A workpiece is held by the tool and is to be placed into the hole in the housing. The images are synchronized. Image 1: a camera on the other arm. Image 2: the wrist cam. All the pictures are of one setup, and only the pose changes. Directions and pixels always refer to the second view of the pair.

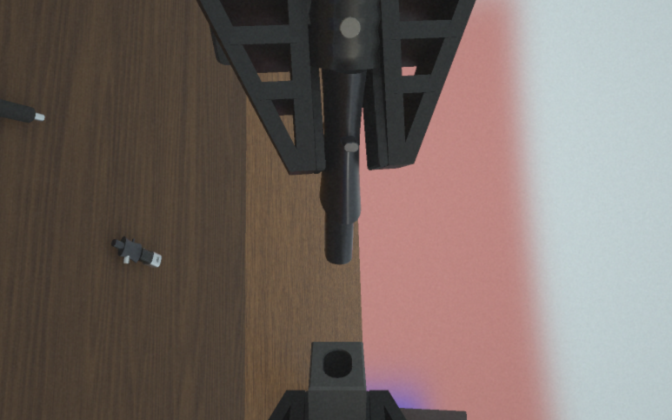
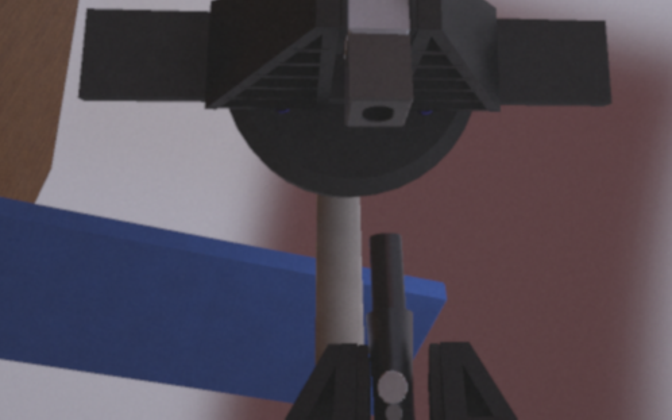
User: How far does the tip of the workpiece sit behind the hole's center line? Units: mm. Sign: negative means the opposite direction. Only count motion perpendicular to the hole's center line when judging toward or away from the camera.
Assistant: -3.6
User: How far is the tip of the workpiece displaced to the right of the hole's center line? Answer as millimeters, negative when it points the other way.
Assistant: 0.6
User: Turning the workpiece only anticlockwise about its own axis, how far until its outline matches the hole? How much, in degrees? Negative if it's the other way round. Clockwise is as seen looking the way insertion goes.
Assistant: -7
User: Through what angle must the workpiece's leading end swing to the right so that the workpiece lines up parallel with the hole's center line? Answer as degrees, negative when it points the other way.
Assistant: 1
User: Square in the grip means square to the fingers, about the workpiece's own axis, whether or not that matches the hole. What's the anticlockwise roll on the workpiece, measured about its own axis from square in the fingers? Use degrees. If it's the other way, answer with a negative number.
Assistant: 0
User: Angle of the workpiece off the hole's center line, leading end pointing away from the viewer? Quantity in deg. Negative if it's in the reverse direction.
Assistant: 0
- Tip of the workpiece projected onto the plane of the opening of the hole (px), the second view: [381, 105]

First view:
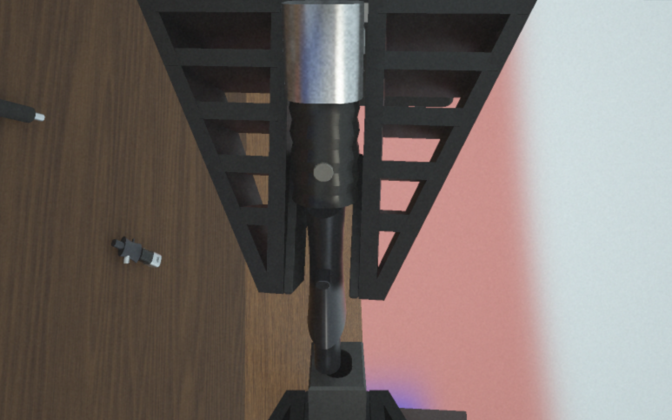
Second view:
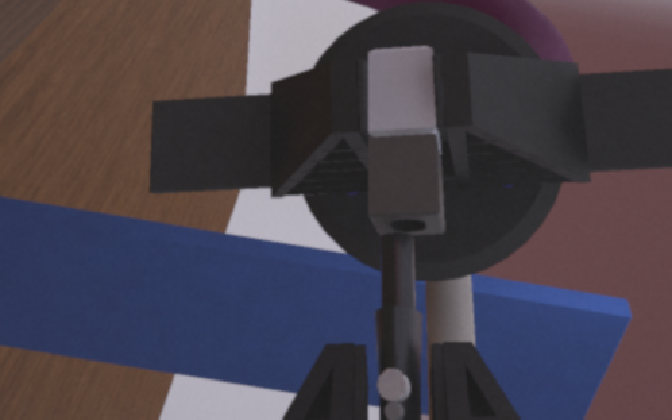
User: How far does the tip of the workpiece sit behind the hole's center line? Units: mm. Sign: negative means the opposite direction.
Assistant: 1.2
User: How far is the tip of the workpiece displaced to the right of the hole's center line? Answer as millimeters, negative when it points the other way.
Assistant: -1.6
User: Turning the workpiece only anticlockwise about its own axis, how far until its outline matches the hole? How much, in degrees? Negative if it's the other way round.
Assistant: 2
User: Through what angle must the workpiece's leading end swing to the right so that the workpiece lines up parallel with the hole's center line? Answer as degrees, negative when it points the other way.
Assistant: 0
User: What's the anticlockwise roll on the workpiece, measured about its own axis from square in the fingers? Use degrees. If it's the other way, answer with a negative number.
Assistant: 5
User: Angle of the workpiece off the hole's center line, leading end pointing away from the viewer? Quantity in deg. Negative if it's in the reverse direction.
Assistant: 0
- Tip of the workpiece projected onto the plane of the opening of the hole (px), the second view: [397, 228]

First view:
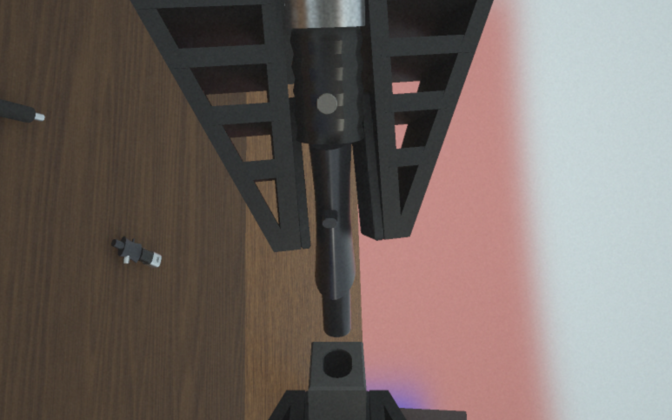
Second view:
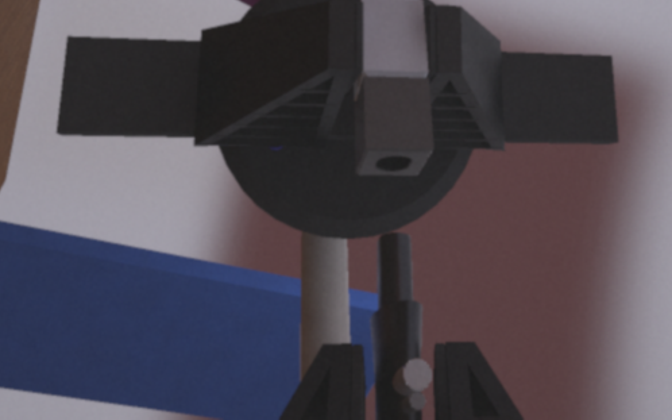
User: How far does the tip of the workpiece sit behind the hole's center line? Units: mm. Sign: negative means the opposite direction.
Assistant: 2.7
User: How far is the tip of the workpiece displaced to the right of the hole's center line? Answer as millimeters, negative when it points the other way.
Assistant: -0.5
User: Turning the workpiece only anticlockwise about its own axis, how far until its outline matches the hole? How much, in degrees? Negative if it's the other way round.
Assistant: 2
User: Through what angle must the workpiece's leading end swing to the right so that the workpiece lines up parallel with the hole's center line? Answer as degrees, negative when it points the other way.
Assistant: -1
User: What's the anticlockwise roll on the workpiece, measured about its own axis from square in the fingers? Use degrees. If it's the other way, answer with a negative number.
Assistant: -12
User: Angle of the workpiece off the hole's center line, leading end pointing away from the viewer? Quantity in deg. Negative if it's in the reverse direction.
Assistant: 4
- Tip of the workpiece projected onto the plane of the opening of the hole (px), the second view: [390, 169]

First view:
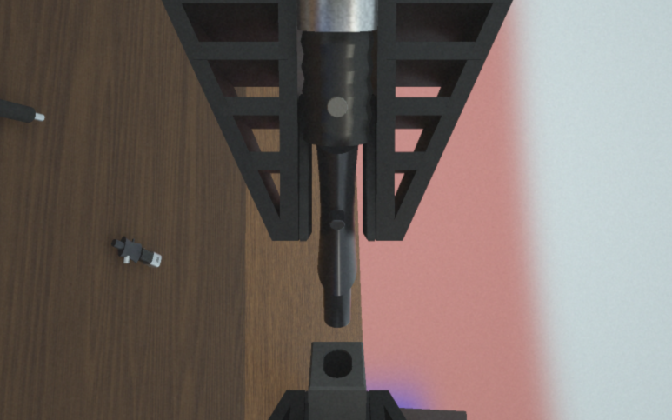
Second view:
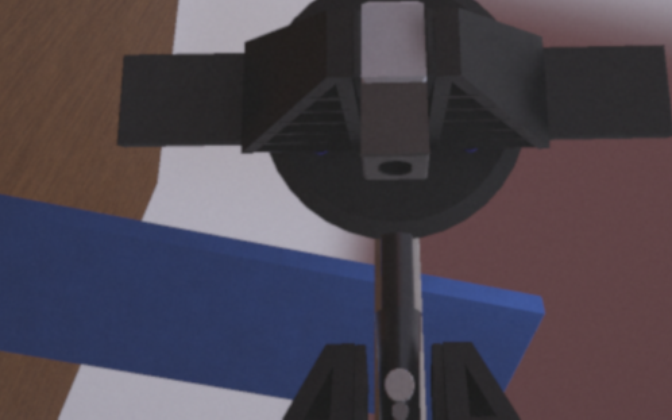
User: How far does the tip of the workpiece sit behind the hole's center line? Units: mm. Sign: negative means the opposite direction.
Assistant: 0.0
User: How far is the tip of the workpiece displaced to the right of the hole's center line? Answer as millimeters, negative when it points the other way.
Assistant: 0.0
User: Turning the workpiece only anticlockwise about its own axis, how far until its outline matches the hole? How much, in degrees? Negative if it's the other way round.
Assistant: 0
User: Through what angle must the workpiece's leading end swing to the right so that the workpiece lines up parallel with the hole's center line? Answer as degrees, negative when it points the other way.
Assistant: 0
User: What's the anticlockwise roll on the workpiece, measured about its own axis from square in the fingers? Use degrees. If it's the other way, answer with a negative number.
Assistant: 0
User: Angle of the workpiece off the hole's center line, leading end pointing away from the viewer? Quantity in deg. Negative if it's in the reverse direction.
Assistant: 0
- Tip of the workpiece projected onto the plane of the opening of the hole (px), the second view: [395, 168]
